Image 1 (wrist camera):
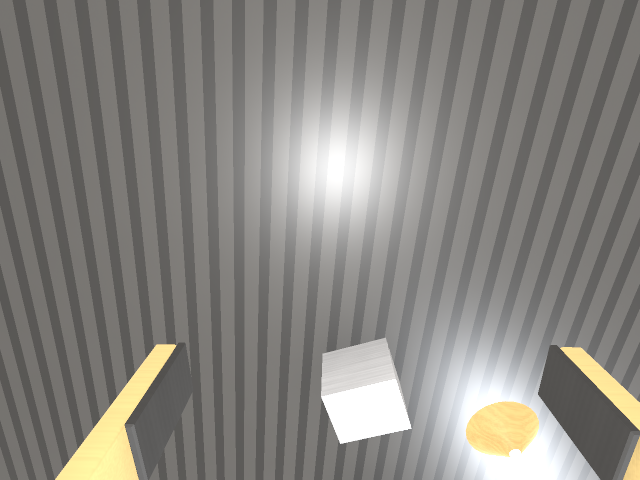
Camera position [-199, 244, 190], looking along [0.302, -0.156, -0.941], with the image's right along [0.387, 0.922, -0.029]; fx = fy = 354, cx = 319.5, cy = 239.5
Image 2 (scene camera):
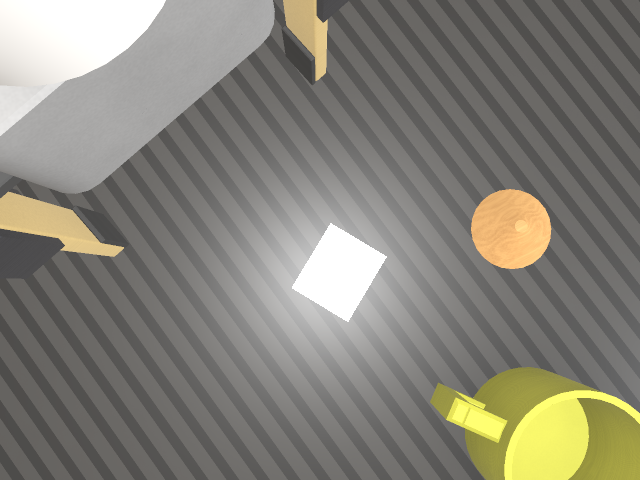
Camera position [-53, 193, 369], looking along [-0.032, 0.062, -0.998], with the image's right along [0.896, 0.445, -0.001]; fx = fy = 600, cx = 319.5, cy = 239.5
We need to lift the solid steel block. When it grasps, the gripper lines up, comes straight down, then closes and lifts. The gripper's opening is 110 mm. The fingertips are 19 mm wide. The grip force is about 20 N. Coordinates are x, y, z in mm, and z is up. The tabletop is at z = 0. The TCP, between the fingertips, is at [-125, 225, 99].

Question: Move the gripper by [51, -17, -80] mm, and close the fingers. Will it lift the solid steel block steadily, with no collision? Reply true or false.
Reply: false

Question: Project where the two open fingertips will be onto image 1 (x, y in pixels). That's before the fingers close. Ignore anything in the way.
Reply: [260, 350] and [451, 351]

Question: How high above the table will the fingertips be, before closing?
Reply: 20 mm

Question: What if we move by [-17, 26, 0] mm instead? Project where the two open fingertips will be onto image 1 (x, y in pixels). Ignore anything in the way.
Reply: [238, 295] and [625, 296]

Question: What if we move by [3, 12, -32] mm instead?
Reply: [249, 308] and [529, 309]
